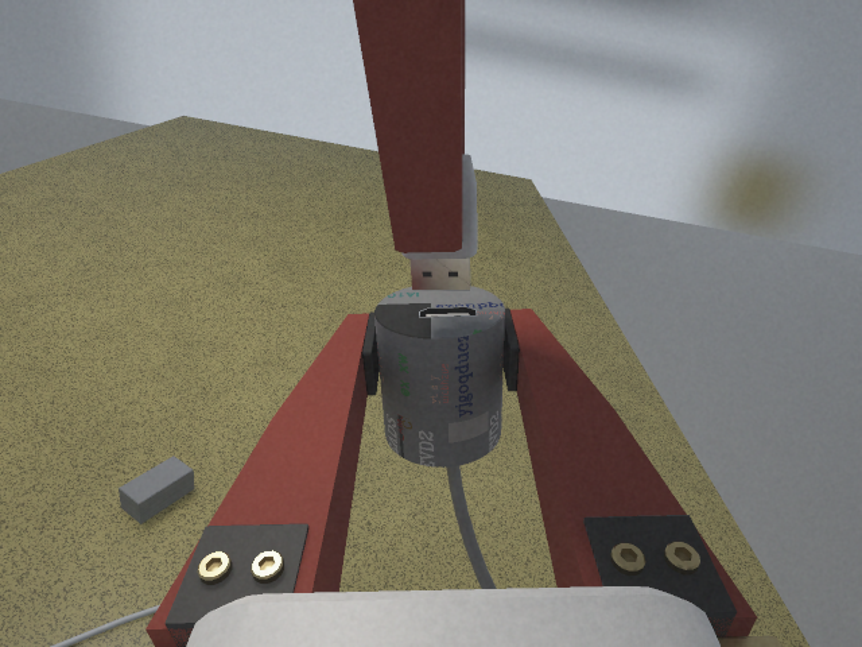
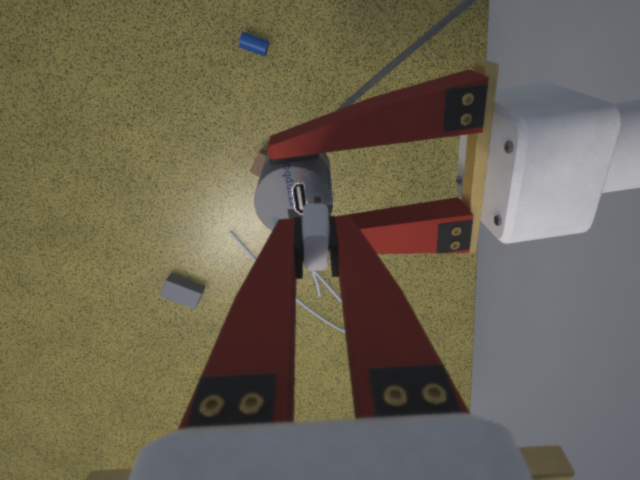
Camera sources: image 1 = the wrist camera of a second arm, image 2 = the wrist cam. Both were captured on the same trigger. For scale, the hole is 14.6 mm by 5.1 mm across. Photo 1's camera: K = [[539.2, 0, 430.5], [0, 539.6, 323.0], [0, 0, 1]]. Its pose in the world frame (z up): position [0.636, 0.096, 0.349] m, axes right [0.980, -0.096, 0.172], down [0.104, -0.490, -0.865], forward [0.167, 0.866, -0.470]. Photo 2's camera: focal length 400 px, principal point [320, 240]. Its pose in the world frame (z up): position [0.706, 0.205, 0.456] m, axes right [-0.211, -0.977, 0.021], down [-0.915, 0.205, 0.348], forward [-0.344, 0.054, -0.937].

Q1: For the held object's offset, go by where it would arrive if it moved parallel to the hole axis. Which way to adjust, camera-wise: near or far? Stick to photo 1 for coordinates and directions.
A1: Far.
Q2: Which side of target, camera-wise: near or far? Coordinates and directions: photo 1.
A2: Near.
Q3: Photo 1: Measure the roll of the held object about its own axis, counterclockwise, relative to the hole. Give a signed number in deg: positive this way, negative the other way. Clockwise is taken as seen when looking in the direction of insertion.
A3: -7
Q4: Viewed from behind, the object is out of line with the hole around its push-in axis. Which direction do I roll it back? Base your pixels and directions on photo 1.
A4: Counterclockwise
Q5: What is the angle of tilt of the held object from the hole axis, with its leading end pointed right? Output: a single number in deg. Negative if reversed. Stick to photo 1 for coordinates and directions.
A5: +1
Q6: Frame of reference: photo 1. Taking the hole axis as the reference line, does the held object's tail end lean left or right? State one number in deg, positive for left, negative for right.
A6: +1
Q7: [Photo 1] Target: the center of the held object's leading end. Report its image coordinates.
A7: [442, 287]
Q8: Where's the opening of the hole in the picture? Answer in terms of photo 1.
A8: [447, 312]
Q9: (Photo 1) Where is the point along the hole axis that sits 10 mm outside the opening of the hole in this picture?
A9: [446, 276]
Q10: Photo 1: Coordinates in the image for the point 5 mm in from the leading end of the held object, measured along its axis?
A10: [441, 268]
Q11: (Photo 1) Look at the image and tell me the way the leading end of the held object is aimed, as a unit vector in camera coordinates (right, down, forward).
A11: [0.06, 0.89, 0.45]
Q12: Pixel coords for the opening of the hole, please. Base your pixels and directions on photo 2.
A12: [299, 199]
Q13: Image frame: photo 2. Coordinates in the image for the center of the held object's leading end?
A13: [314, 211]
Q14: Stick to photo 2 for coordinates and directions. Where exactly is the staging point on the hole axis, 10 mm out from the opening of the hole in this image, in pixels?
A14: [298, 209]
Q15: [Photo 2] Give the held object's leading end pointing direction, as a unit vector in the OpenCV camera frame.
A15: [-0.02, -0.55, 0.83]
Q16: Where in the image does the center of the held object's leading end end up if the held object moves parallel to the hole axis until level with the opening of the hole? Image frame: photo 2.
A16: [315, 200]
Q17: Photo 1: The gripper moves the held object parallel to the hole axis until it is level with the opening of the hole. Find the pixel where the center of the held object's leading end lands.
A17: [442, 323]
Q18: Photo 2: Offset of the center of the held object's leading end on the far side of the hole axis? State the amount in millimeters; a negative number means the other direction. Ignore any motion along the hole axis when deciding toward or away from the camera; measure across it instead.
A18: +0.3
